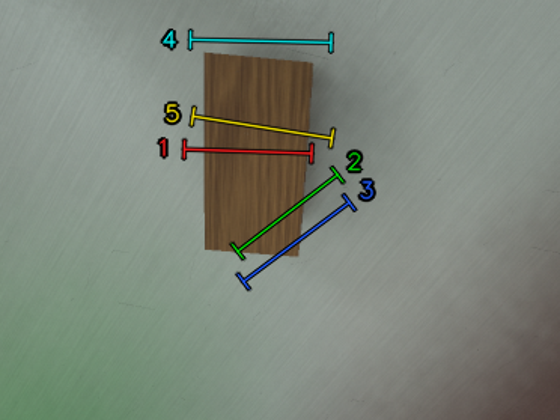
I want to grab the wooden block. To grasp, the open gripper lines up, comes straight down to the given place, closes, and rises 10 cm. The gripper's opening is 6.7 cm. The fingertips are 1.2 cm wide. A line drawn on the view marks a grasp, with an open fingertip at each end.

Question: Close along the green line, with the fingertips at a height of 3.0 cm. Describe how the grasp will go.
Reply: It slips out as the fingers close.
